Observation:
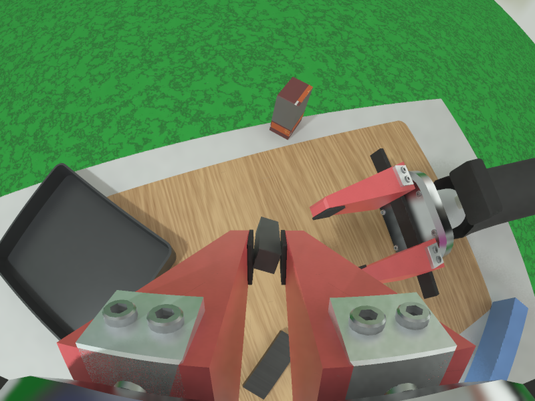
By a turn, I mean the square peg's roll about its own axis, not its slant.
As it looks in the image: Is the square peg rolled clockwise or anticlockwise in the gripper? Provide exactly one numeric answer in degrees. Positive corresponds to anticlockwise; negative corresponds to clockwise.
-18
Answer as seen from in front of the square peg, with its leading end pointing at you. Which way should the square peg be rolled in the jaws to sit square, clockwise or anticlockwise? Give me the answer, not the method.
Clockwise
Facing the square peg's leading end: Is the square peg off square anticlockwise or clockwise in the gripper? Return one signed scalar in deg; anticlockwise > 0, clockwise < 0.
18
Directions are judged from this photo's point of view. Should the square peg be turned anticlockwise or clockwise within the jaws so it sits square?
Anticlockwise
